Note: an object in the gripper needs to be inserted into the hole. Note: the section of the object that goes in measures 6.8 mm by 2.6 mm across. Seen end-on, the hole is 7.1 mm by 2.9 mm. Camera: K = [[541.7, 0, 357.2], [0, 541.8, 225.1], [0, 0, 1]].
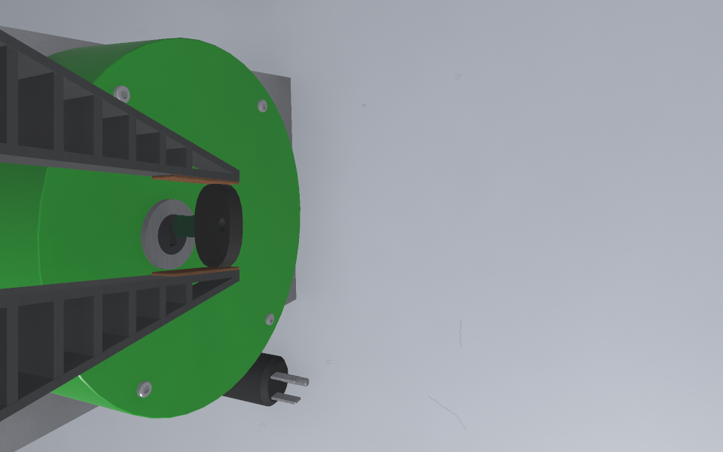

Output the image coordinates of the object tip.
(176, 225)
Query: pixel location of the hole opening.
(172, 234)
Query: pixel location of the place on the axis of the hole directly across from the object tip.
(174, 234)
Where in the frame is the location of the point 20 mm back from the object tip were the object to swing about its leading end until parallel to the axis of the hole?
(228, 229)
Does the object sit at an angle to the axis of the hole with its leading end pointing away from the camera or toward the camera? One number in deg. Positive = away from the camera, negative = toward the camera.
27
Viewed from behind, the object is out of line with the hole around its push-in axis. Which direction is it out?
Clockwise
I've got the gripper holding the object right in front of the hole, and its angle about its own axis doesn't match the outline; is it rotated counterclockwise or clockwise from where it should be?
It's rotated 8° clockwise from where it should be.
